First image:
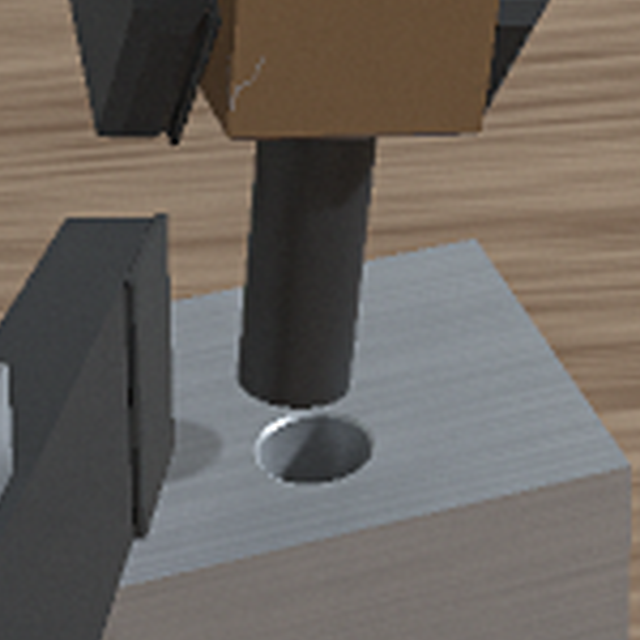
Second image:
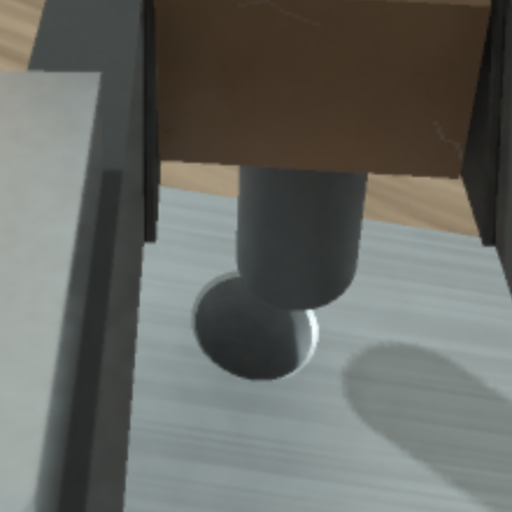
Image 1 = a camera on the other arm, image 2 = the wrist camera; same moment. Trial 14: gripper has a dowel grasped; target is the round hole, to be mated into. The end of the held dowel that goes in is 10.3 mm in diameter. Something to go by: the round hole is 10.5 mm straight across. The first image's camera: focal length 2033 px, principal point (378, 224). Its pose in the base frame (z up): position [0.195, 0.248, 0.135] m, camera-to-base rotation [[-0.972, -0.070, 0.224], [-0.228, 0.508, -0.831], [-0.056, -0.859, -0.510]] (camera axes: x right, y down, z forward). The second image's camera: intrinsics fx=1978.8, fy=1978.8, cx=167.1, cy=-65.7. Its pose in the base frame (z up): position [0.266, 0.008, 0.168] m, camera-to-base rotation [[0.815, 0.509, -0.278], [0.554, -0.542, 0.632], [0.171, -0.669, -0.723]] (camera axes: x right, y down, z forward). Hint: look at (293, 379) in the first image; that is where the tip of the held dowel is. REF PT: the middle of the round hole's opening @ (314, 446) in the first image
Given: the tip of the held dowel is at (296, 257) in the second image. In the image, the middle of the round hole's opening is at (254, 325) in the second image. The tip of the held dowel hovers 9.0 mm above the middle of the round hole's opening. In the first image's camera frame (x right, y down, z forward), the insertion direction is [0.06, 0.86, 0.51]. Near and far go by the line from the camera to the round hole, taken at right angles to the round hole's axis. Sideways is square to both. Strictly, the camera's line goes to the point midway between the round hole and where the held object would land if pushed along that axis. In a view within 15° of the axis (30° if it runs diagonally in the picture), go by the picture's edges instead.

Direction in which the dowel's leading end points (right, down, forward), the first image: [-0.10, 0.90, 0.43]
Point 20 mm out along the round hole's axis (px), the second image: (305, 193)
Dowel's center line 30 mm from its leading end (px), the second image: (313, 38)
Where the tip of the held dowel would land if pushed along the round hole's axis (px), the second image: (274, 313)
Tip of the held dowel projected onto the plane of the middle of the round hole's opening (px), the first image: (301, 459)

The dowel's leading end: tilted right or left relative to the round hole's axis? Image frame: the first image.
Left

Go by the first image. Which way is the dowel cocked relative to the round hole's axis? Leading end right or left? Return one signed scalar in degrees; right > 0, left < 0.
-9

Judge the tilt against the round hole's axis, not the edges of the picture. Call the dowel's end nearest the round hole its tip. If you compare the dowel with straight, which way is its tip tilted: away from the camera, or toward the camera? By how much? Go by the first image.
Toward the camera, 5 degrees

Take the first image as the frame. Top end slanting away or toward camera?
away

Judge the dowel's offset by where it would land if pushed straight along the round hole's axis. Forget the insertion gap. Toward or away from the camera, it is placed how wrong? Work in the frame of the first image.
Too much toward the camera

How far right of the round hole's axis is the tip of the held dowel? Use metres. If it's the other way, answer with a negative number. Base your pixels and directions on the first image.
-0.0013

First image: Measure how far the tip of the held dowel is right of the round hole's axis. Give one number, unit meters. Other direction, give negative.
-0.0013

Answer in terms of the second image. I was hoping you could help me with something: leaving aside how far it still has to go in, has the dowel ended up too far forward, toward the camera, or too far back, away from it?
back

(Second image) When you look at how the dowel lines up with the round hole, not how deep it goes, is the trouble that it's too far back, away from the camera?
Yes
